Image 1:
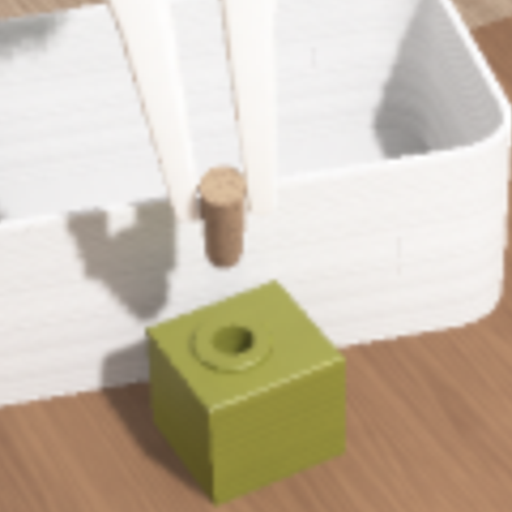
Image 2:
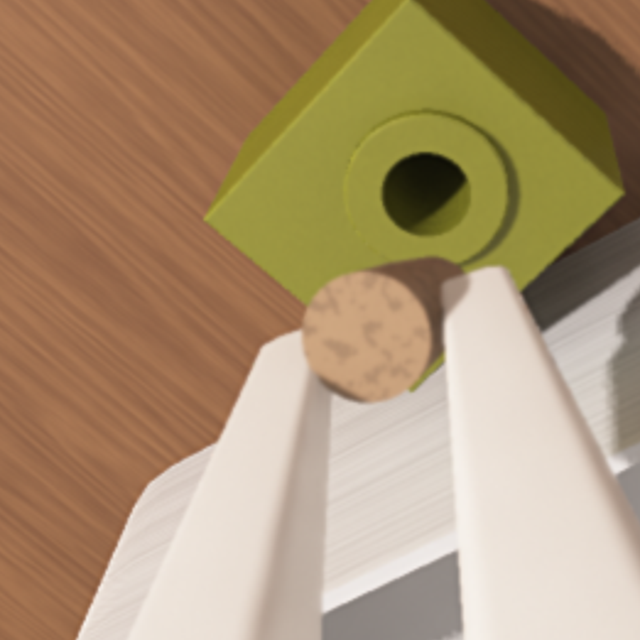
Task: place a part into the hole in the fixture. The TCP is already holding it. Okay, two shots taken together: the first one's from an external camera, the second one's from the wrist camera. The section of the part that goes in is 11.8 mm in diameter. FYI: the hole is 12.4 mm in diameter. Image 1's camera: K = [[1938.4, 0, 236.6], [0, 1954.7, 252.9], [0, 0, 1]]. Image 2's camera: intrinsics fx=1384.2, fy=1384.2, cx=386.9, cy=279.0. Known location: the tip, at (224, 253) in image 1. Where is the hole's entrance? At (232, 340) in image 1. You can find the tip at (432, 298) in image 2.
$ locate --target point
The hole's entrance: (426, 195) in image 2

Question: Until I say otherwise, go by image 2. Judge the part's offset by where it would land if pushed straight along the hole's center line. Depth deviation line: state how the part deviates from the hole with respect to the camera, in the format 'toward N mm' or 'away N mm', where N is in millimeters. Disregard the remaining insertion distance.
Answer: away 2 mm
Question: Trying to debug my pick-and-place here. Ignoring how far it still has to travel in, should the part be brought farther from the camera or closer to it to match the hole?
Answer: Closer
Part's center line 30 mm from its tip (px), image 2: (375, 331)
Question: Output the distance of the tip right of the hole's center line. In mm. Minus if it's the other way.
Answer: 2
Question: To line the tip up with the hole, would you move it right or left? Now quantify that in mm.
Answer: Left, 2 mm
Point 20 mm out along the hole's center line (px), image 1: (230, 286)
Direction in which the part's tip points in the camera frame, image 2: [0.21, -0.09, 0.97]
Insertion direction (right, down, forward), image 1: [0.04, 0.78, 0.63]
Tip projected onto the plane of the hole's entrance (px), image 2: (441, 208)
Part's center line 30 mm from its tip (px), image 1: (223, 194)
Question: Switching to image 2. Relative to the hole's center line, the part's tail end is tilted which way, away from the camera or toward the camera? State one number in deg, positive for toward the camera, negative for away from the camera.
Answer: 17.4
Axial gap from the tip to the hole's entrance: 30 mm
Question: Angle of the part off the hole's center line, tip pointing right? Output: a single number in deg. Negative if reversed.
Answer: 10.1
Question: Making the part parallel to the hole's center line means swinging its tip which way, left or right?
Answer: Left
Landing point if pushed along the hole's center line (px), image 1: (228, 334)
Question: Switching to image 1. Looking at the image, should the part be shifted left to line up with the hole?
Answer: No
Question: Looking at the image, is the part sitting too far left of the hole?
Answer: Yes
